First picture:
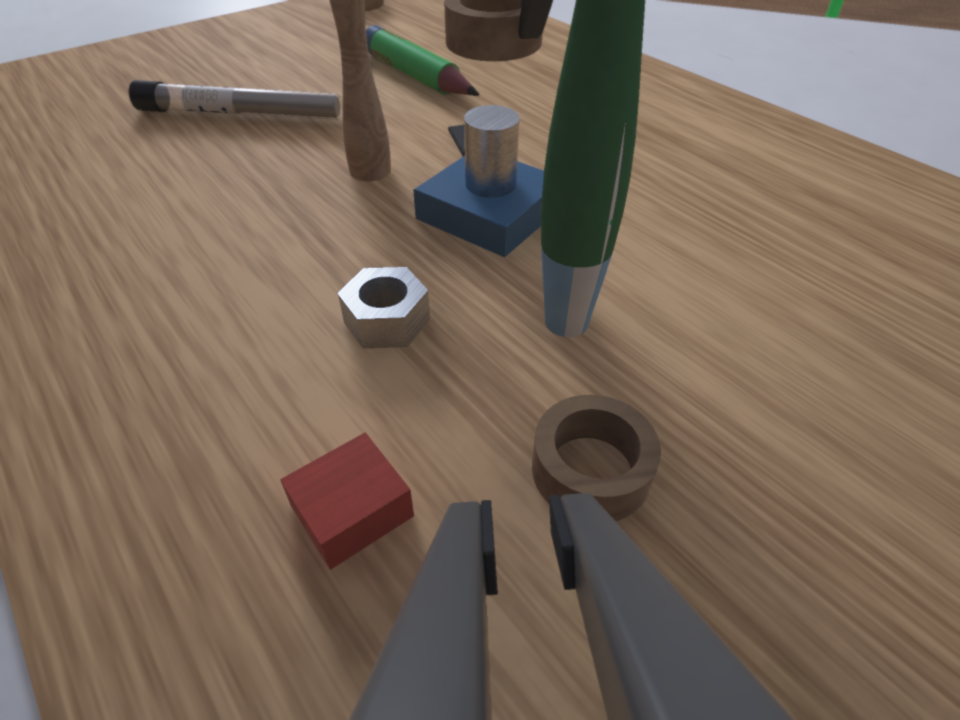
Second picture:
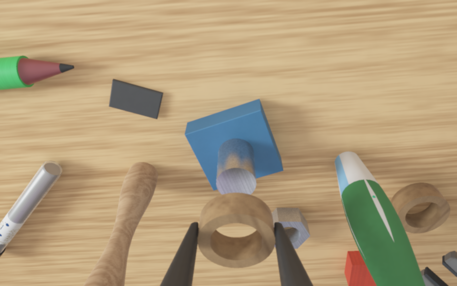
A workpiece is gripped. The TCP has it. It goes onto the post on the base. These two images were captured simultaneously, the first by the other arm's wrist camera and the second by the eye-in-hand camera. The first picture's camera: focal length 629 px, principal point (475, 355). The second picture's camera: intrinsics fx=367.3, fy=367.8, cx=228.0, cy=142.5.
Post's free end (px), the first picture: (491, 117)
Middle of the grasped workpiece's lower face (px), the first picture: (493, 43)
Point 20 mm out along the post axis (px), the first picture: (492, 61)
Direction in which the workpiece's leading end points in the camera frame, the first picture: [0.01, 0.70, 0.72]
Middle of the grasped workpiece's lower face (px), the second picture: (236, 219)
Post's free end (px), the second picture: (236, 183)
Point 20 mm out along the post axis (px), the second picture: (236, 211)
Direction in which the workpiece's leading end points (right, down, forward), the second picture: [0.02, -0.54, 0.84]
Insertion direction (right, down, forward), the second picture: [0.02, -0.54, 0.84]
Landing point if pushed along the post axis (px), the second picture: (236, 183)
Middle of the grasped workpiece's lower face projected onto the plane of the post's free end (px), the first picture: (492, 117)

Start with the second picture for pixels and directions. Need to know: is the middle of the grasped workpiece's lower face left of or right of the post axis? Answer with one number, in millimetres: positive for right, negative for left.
0.0
